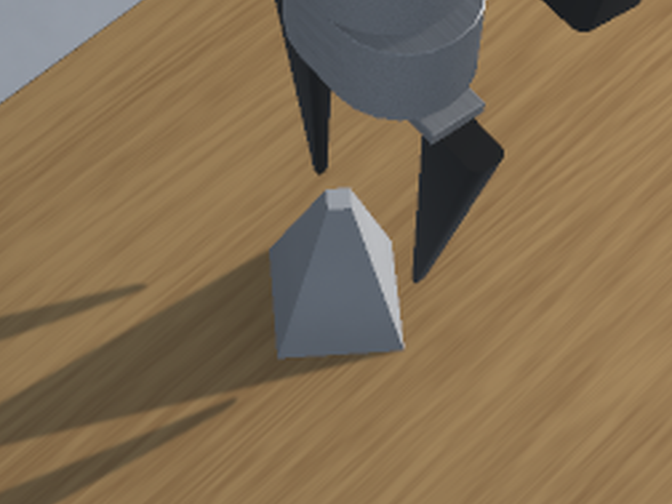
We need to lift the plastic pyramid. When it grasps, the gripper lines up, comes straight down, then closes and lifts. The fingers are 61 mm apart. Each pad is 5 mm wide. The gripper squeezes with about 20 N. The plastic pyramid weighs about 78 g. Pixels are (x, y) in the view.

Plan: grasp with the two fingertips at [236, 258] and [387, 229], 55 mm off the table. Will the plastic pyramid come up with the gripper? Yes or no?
Yes
